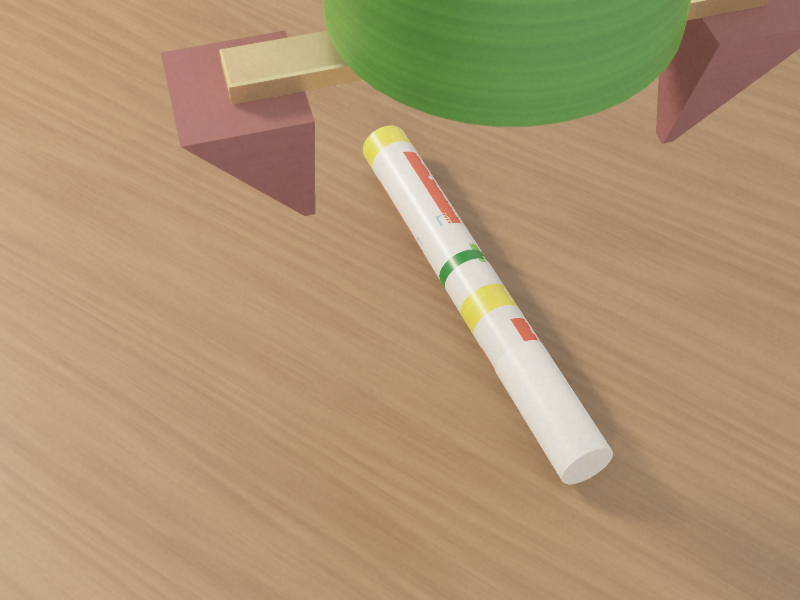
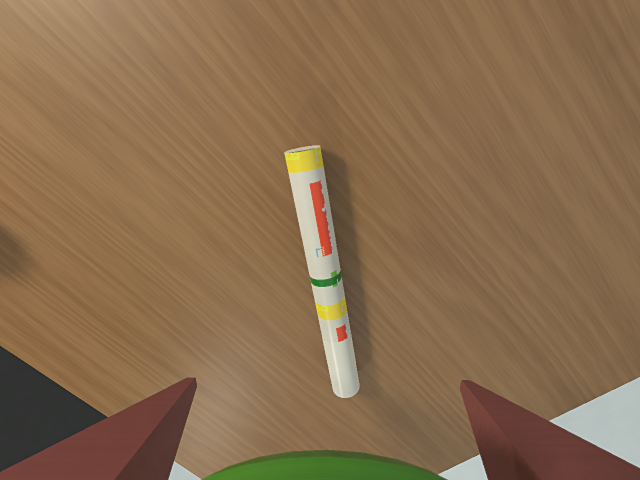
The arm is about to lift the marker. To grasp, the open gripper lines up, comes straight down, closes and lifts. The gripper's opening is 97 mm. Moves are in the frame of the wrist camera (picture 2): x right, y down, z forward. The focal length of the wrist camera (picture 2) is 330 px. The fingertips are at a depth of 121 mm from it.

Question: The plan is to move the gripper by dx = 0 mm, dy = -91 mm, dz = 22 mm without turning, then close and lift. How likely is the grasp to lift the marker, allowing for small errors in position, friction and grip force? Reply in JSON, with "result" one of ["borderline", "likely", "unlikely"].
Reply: {"result": "borderline"}

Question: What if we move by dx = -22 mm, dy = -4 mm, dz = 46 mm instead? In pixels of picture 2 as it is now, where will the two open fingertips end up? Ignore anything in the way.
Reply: (186, 335) and (377, 336)

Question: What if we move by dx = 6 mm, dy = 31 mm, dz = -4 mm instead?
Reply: (208, 471) and (481, 475)

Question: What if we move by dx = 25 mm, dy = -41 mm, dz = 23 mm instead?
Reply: (273, 265) and (495, 266)
